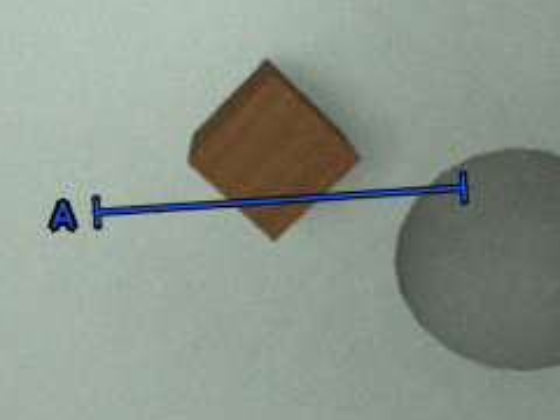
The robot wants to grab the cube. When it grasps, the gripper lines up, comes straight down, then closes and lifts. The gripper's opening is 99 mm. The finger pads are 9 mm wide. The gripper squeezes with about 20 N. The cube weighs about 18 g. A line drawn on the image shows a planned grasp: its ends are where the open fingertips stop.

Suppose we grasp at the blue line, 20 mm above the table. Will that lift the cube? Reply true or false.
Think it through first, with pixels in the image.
Open fingertips: (96, 212) and (463, 187)
Way in: clear.
The fingers overlap it by 11 mm from their tips.
They meet a corner or a slope.
That's too steep for friction to hold.
Answer: false
